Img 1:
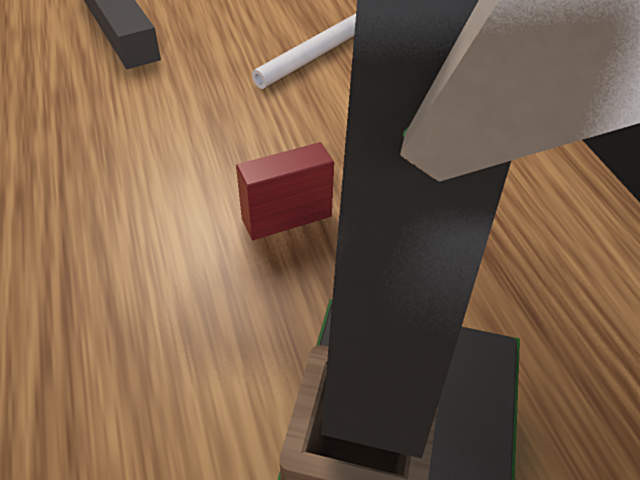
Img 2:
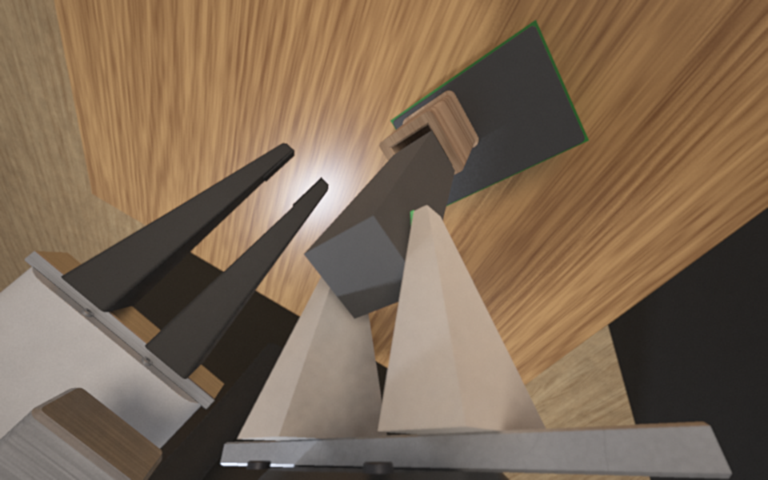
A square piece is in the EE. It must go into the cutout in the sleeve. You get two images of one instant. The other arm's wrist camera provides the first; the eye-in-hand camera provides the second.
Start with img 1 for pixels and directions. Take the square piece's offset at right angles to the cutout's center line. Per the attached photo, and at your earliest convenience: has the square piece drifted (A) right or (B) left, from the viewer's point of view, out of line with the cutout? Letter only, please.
A
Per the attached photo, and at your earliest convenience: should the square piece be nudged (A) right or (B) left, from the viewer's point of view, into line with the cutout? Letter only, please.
B
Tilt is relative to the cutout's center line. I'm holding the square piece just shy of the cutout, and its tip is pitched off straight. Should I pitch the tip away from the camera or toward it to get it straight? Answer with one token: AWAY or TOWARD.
AWAY
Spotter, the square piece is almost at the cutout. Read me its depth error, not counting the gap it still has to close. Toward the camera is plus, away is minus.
-1.9 mm
